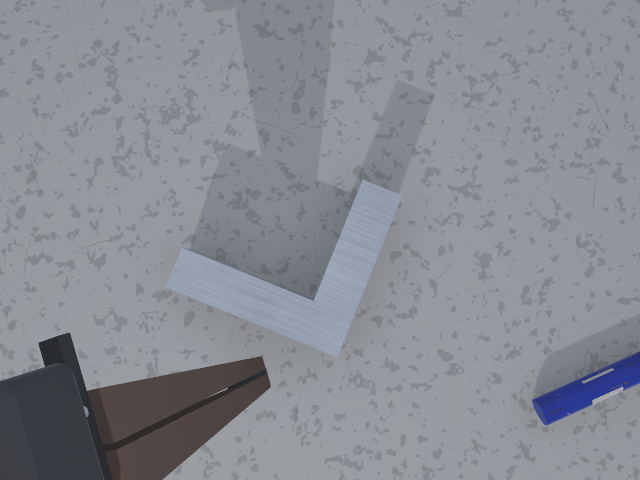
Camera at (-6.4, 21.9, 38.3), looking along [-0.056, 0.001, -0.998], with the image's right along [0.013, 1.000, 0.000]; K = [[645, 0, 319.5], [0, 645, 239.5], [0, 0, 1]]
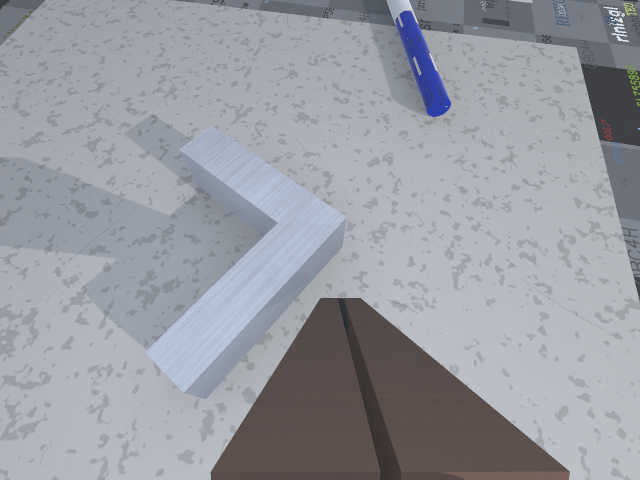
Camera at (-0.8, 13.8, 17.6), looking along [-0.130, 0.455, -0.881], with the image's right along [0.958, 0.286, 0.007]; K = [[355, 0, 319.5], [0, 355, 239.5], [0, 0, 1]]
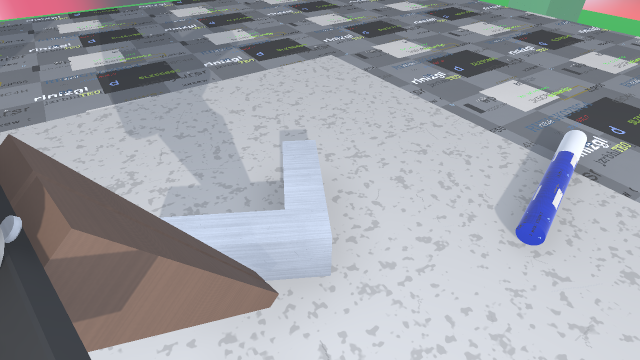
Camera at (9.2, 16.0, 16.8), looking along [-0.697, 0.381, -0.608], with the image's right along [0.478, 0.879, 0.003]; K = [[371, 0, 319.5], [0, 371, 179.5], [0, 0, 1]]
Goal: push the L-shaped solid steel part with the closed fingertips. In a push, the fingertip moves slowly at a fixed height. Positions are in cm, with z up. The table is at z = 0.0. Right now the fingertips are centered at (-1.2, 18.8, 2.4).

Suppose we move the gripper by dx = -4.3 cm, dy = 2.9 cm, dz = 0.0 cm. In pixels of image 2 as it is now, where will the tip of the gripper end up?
(271, 226)

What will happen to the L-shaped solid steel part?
It slides, and turns counterclockwise by about 10° (seen from above).

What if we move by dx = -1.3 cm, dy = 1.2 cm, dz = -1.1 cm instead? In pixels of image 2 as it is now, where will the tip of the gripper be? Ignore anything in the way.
(320, 281)

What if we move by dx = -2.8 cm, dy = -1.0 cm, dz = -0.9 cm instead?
(275, 313)
